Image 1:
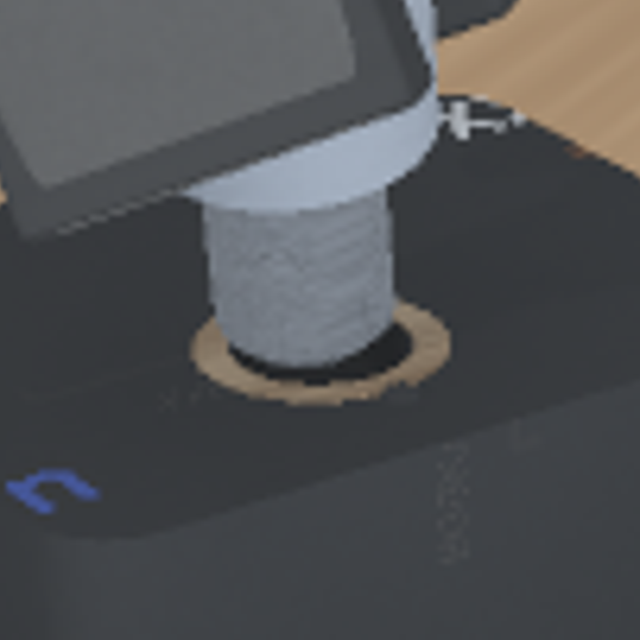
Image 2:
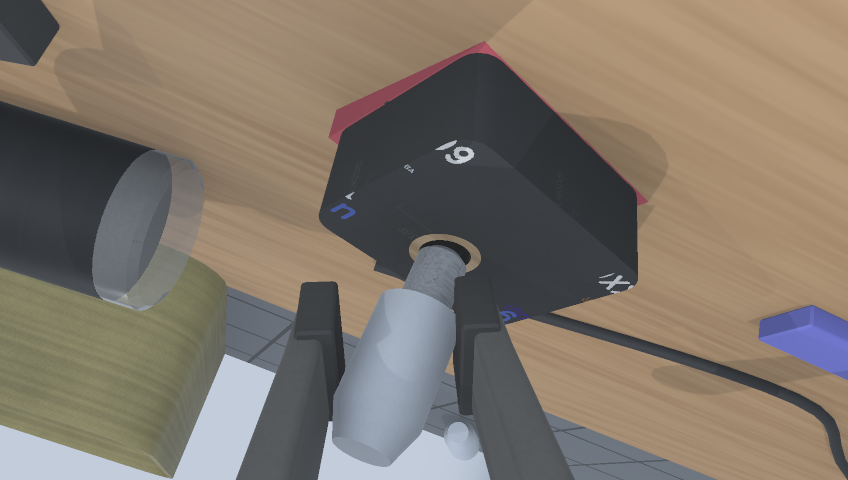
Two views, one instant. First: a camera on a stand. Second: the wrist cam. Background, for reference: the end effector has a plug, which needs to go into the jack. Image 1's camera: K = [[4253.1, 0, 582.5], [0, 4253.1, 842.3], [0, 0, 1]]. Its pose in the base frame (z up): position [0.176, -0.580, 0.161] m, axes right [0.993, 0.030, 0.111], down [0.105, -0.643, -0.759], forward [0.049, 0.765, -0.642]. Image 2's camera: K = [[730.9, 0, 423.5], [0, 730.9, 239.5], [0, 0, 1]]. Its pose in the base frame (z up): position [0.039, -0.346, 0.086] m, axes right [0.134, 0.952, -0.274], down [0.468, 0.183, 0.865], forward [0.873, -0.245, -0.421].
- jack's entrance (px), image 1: (321, 345)

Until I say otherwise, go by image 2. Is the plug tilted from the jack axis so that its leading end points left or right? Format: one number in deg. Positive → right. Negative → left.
12
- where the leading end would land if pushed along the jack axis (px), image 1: (307, 344)
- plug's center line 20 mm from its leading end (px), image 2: (408, 341)
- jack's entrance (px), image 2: (444, 254)
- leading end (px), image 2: (444, 256)
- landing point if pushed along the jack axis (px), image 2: (445, 252)
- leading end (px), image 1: (307, 330)
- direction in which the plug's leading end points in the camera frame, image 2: [0.35, -0.78, 0.52]
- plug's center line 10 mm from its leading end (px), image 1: (293, 183)
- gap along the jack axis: 0.9 mm
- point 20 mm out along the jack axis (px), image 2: (430, 344)
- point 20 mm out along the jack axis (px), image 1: (310, 10)
